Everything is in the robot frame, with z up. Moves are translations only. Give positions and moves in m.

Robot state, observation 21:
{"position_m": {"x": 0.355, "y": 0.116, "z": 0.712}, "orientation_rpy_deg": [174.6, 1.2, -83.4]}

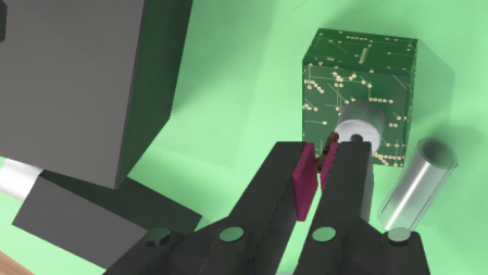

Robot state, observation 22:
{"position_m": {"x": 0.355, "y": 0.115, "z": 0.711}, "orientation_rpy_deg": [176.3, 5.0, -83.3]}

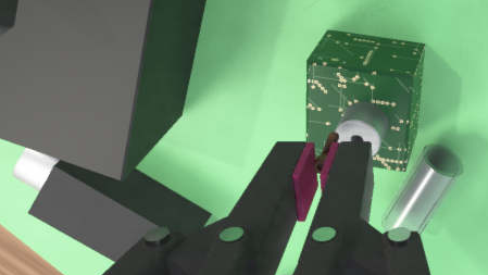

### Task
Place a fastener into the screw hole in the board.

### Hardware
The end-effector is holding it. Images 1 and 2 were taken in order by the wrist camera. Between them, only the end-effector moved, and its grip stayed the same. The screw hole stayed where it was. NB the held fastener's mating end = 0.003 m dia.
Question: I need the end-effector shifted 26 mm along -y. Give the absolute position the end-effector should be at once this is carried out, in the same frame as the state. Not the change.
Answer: {"x": 0.355, "y": 0.089, "z": 0.711}

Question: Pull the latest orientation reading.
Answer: [176.3, 5.0, -83.3]

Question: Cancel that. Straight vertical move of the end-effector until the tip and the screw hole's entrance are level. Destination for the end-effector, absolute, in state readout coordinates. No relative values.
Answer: {"x": 0.355, "y": 0.115, "z": 0.709}
